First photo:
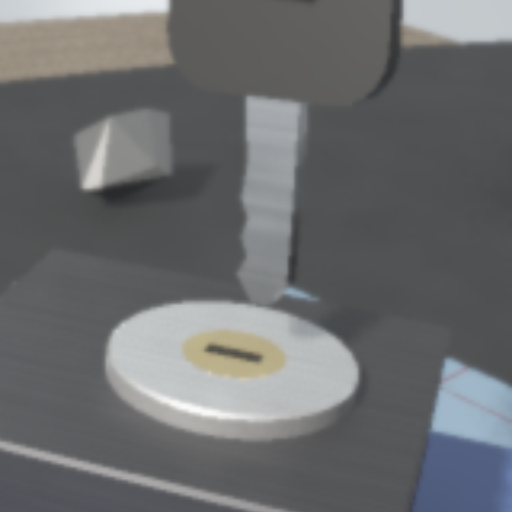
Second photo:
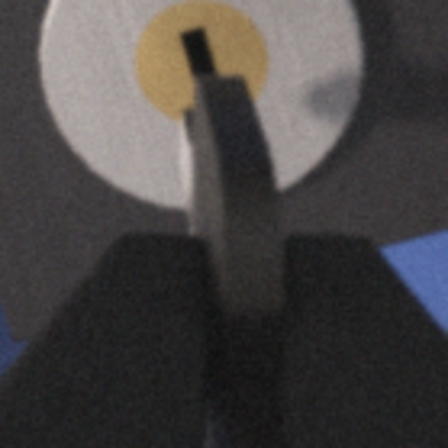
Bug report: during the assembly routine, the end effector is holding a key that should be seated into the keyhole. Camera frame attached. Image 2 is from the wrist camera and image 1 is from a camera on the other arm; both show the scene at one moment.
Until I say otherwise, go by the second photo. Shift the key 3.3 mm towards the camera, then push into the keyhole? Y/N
No. Swing the key's rear end 5.5° left and 6.4° away from the camera, pivoting on its tip. Roll it 16.4° counterclockwise, as seen from its rear end. Then make that move, and slide it straight in.
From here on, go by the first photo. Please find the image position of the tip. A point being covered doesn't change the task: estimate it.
(263, 301)
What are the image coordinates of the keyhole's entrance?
(234, 353)
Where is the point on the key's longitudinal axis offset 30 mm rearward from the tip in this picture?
(279, 43)
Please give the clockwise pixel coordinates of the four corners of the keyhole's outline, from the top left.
(208, 343), (264, 355), (259, 363), (203, 351)
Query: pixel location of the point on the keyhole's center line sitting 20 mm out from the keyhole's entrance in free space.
(252, 198)
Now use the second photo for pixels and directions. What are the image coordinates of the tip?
(192, 131)
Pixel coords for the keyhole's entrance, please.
(201, 63)
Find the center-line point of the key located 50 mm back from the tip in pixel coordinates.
(251, 413)
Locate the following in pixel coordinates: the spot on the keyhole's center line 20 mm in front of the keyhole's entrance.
(194, 155)
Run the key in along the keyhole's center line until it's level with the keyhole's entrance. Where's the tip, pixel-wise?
(195, 95)
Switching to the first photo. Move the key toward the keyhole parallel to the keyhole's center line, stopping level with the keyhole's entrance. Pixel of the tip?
(255, 363)
